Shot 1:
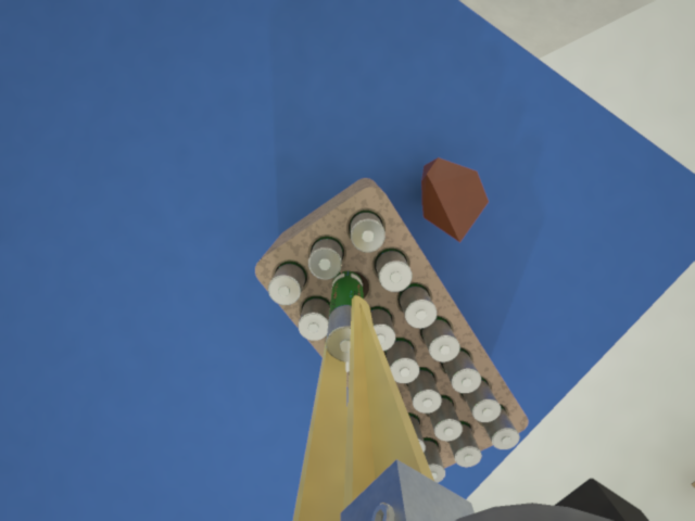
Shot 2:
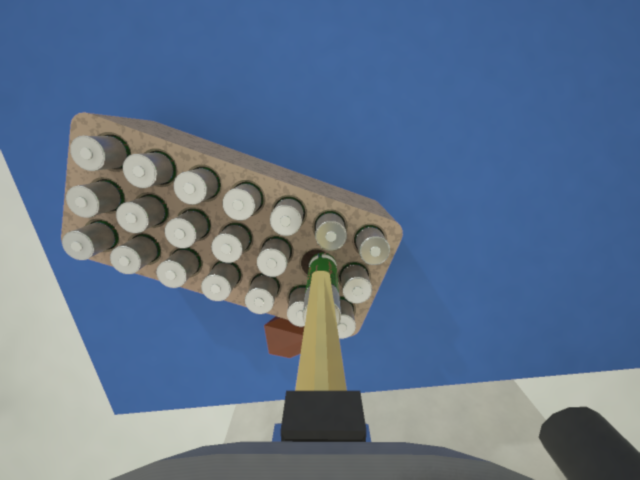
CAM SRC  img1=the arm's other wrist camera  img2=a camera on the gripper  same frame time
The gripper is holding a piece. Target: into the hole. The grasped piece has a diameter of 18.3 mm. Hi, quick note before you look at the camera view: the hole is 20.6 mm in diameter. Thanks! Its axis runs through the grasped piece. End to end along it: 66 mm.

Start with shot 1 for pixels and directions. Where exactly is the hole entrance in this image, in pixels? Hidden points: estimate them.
[353, 288]
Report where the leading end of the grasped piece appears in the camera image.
[347, 284]
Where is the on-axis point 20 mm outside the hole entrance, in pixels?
[353, 302]
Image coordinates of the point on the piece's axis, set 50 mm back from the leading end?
[347, 326]
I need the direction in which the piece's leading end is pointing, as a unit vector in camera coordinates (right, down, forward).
[0.00, -0.34, 0.94]
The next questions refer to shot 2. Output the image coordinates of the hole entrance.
[315, 264]
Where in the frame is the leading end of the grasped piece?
[322, 265]
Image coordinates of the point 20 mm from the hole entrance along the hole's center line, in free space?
[315, 276]
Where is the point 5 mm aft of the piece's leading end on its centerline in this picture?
[322, 267]
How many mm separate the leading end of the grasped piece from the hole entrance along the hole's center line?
1 mm
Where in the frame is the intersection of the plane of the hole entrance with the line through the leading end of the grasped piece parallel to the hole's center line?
[322, 264]
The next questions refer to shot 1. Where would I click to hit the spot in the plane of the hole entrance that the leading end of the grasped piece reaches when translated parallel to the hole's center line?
[347, 283]
